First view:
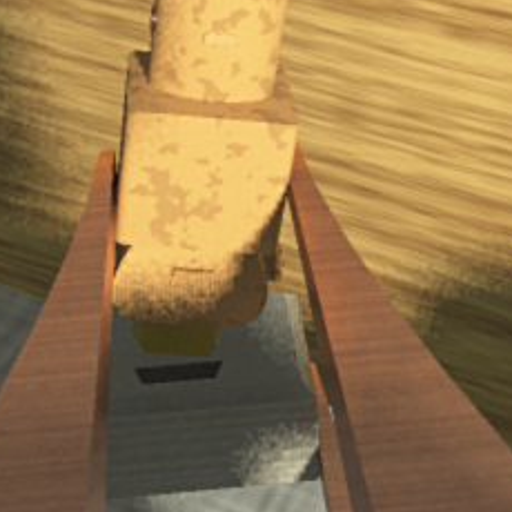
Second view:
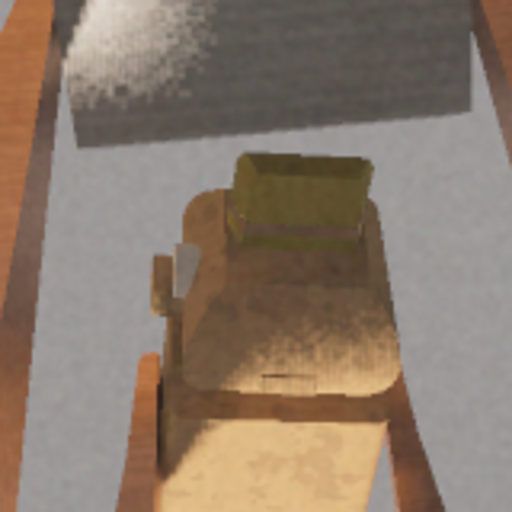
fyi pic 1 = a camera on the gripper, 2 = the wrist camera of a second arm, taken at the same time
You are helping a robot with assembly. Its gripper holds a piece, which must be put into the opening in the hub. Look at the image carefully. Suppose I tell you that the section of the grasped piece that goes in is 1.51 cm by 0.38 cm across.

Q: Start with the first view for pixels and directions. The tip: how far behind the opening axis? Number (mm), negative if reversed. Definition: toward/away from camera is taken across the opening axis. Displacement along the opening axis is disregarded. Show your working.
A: The first view: tip at (175, 348), opening at (178, 372)
The second view: tip at (308, 165), opening at (303, 102)
Let g be the gap along the axis, d the offset away from the first view's camera, and s the offset to the right in the first view
s ≈ -0.1 mm
In the first view it looks 4.0 mm out along the axis: 0.75 g + 0.66 d = 4.0
In the second view it looks 6.7 mm out along the axis: 0.78 g - 0.63 d - 0.01 s = 6.7
Solving: g = 7.0 mm, d = -1.9 mm
Final answer: -1.9
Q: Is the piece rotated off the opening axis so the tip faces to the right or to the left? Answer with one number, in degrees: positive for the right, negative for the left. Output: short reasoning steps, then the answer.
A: Tip at (175, 348)
50 mm back along its center line: (211, 76)
If it were straight, that would be at (146, 79)
The difference has a component of 65.1 px to the right
At about 6.89 px/mm, that's 65.1 / 6.89 = 9.4 mm
Its tail end leans asin(9.4 / 50) = 11° that way, so its tip points to the left
Final answer: -11
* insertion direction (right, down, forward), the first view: [0.06, 0.88, 0.48]
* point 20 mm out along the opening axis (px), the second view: (313, 243)
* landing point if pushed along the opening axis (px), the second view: (305, 113)
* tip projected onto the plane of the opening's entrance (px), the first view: (178, 380)
